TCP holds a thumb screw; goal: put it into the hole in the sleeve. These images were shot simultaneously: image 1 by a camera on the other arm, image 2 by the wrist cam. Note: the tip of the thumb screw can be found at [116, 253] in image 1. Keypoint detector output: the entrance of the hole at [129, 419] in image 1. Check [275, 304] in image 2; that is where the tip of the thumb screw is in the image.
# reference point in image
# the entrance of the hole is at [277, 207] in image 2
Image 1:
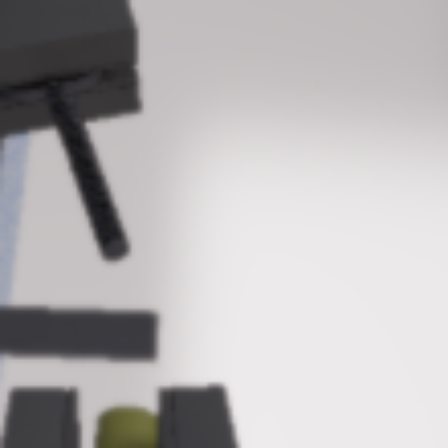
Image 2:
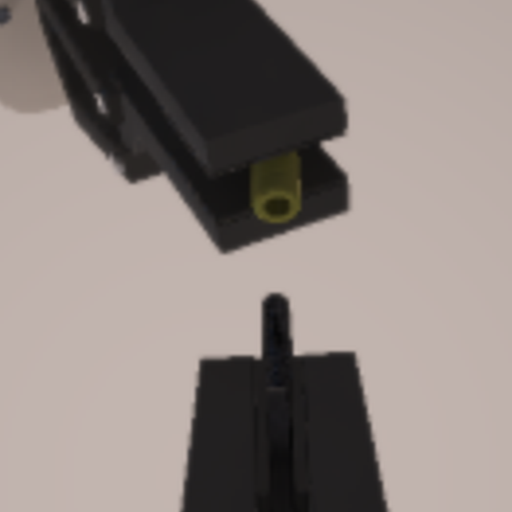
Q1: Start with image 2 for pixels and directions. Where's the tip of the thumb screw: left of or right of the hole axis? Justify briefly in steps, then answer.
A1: Tip at [275, 304], hole at [277, 207]
Gap along the axis ≈ 22.3 mm
Pushed straight in, it lands at [270, 193]
Its miss has a component of 6.7 px left
Scale that way ≈ 6.6 px/mm
Offset = 6.7 / 6.6 = 1.0 mm
Answer: Left
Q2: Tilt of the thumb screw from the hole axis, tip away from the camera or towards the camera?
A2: Away
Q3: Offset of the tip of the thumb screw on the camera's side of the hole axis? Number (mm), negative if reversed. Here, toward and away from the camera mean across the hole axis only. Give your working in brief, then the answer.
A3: Image 2: tip at [275, 304], hole at [277, 207]
Image 1: tip at [116, 253], hole at [129, 419]
Let g be the gap along the axis, d the offset away from image 2's camera, and s the offset to the right in image 2
s ≈ -1.0 mm
In image 2 it looks 13.4 mm out along the axis: 0.69 g + 0.72 d = 13.4
In image 1 it looks -3.0 mm across the axis (right is positive): 1.0 d + 0.06 s = -3.0
Solving: g = 22.5 mm, d = -2.9 mm
Answer: +2.9
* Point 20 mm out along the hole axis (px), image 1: [139, 274]
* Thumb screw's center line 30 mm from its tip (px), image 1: [56, 87]
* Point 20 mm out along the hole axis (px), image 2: [282, 305]
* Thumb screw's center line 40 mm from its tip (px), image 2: [282, 487]
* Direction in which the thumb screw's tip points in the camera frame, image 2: [0.02, -0.62, 0.78]
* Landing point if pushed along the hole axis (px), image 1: [102, 413]
